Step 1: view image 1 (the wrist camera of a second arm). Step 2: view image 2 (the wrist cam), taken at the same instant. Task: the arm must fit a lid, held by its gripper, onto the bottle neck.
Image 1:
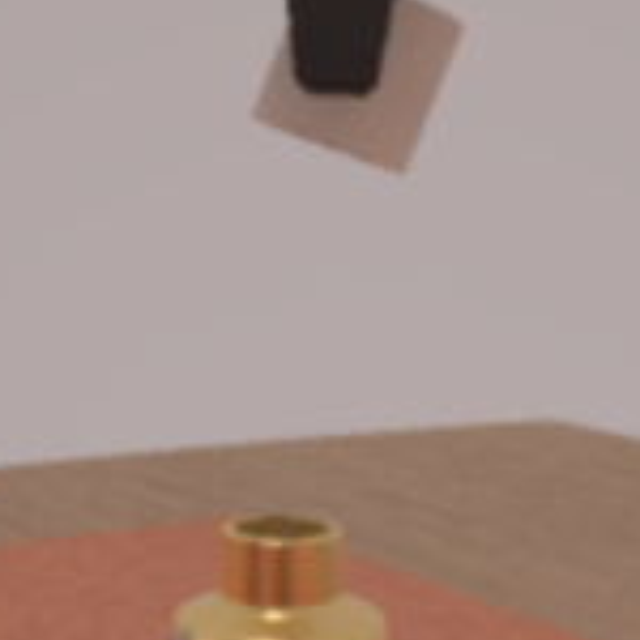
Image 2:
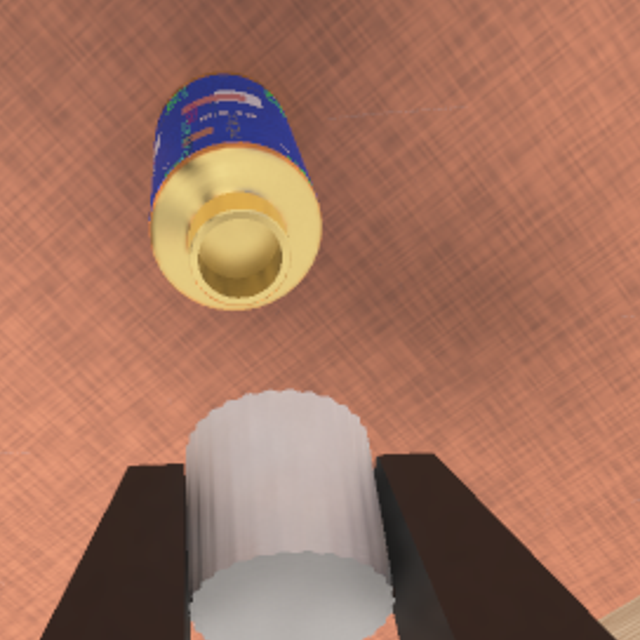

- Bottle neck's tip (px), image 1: [282, 527]
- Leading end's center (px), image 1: [327, 146]
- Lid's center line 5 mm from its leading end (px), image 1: [340, 114]
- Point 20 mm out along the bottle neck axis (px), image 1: [285, 396]
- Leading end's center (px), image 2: [276, 451]
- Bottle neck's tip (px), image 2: [240, 259]
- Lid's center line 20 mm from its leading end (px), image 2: [288, 581]
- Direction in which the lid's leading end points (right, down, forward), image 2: [-0.02, -0.73, 0.68]
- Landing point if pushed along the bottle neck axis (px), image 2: [249, 284]
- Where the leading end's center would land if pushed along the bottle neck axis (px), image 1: [315, 526]
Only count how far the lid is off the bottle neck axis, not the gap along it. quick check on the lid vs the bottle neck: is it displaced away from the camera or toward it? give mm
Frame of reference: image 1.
away from the camera, 1.2 mm
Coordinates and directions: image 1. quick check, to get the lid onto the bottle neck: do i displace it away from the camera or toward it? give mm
toward the camera, 1.2 mm
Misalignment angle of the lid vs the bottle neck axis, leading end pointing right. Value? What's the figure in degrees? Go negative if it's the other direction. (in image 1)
-19
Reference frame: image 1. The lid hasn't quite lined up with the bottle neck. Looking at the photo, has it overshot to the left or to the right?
It has overshot to the right.
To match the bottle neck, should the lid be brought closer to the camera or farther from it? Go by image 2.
Closer
